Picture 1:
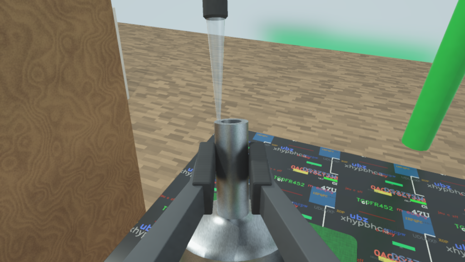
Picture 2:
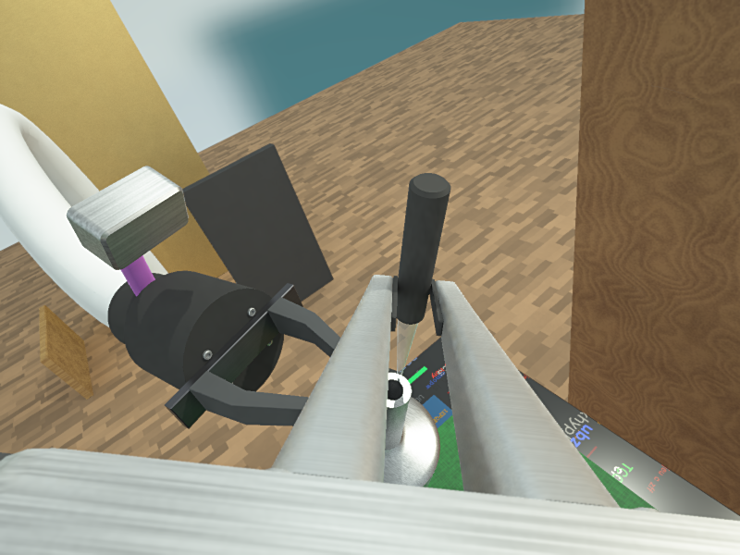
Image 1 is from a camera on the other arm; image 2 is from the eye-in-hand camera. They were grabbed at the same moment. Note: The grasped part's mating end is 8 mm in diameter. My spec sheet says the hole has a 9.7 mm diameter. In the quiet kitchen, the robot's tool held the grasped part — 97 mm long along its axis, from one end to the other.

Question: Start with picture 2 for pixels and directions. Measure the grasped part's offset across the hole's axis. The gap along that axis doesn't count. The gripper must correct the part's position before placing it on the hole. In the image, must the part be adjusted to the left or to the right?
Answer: To the left
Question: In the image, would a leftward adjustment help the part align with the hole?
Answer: Yes
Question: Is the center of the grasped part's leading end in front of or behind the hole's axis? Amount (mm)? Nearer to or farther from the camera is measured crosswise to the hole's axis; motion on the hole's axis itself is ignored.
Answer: 5 mm behind
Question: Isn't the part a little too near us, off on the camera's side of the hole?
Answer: No
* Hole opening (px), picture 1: (231,121)
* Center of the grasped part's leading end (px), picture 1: (218,120)
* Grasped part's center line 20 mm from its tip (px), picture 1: (217,76)
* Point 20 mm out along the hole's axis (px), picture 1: (230,76)
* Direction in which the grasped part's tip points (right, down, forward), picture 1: [0.02, 0.98, 0.21]
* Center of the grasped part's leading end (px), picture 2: (398,378)
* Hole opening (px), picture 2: (392,389)
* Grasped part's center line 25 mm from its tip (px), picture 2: (404,344)
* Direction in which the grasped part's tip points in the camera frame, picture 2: [-0.04, 0.68, 0.73]
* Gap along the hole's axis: 0 mm
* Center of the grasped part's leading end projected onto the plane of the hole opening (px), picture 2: (398,379)
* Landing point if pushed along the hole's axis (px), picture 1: (218,121)
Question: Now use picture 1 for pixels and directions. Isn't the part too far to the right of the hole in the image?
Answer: No
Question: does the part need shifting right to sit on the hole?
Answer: yes
